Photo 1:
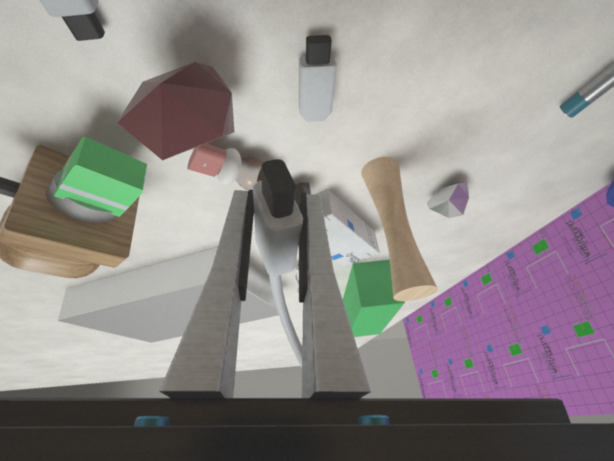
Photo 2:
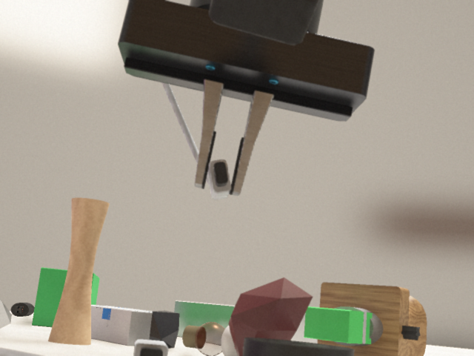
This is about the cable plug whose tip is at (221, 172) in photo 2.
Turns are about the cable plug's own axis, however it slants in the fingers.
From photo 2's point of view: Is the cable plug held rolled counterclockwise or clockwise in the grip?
counterclockwise
